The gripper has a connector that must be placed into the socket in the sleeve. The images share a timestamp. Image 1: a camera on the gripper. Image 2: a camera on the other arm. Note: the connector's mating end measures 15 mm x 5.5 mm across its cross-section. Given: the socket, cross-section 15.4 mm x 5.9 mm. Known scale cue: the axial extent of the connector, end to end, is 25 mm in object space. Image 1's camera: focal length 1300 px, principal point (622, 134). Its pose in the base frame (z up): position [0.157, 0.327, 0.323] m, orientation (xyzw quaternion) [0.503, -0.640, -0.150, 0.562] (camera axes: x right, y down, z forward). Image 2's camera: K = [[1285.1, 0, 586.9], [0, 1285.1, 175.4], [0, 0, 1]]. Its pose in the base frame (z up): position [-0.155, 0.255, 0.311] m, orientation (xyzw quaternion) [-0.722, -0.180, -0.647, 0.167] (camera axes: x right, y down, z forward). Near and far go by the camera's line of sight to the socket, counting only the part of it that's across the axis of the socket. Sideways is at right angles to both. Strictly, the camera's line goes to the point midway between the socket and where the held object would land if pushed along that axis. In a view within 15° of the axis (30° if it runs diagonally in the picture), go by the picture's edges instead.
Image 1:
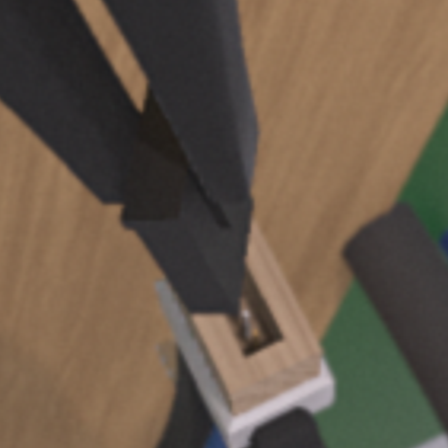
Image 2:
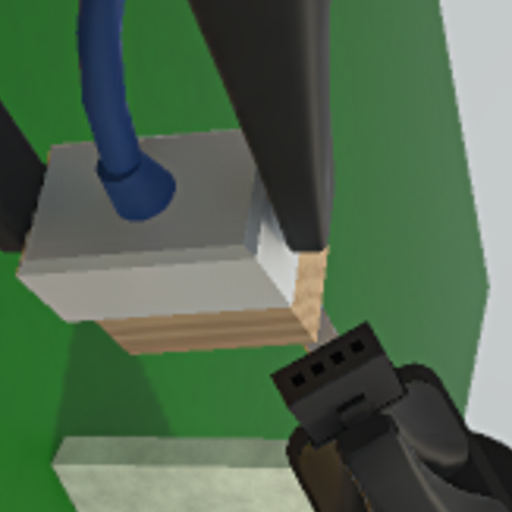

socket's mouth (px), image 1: (241, 301)
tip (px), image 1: (224, 258)
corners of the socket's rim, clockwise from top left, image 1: (197, 263), (237, 246), (285, 339), (244, 358)
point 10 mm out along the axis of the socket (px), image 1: (238, 273)
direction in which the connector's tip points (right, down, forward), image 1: [0.00, 0.53, 0.85]
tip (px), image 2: (327, 363)
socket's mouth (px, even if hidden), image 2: (231, 298)
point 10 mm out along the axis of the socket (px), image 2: (260, 334)
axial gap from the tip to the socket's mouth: 25.6 mm
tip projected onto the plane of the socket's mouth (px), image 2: (261, 275)
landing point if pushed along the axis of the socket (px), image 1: (232, 331)
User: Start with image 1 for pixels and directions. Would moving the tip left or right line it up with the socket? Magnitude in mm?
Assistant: right, 1.5 mm
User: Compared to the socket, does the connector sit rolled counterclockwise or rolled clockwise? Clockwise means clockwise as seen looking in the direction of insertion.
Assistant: clockwise
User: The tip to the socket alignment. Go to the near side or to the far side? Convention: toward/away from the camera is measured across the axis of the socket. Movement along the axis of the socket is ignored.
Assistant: far side
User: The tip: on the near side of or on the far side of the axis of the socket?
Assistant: near side
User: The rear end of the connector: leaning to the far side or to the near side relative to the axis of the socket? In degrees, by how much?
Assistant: far side, 6°
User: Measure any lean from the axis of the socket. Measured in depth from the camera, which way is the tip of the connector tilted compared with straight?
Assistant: Toward the camera
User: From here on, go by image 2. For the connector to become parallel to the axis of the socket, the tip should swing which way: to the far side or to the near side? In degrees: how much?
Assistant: far side, 13°
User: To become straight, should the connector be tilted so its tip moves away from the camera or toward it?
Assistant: It should be tilted so its tip moves away from the camera.
